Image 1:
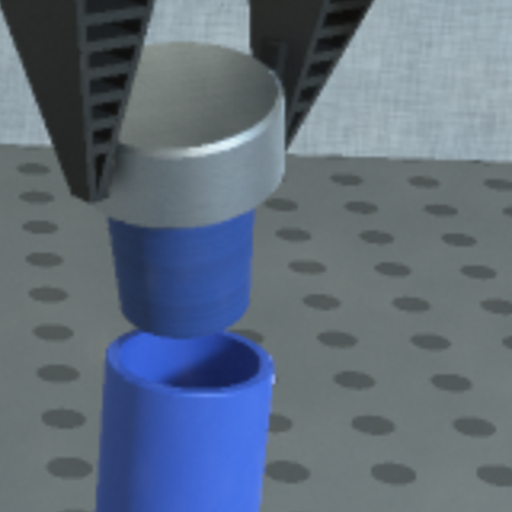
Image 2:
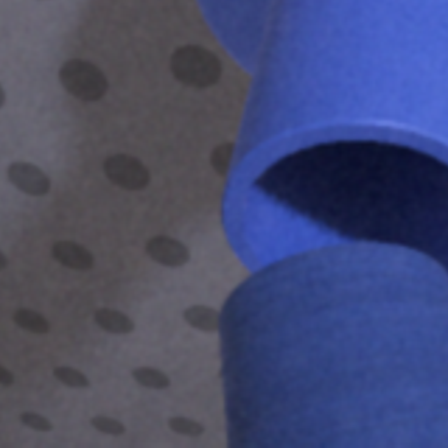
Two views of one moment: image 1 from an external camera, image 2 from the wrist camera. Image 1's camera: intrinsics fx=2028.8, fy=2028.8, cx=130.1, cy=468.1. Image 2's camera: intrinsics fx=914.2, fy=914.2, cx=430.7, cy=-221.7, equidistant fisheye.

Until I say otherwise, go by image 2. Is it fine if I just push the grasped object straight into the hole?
Not yet. Swing the grasped object's back end 15° left and 4° closer to the camera, pivoting on its tip. Move the grasped object 2 mm right and 2 mm closer to the camera. Then push it straight in.
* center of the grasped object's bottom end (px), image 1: (184, 298)
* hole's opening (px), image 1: (189, 358)
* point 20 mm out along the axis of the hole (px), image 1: (198, 254)
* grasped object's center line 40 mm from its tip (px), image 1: (175, 104)
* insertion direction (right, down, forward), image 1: [-0.06, 0.88, 0.46]
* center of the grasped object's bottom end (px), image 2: (337, 315)
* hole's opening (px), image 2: (364, 230)
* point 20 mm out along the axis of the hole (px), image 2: (356, 382)
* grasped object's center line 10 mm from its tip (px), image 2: (359, 399)
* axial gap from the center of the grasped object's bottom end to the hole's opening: 10 mm
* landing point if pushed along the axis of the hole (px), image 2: (343, 243)
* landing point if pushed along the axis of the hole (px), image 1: (180, 351)
